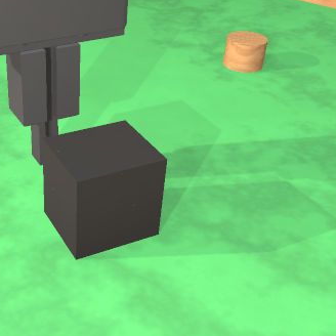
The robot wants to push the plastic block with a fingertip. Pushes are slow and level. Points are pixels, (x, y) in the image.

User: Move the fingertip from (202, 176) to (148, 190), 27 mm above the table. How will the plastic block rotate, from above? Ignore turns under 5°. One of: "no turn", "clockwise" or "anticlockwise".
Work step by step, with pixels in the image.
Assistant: In the image, it goes mostly left.
The center of mass is at (101, 187). Projected to the push's height, it's at (101, 181).
The push's line passes below the center of mass.
Pushing left, below the center of mass, turns it clockwise.
Answer: clockwise
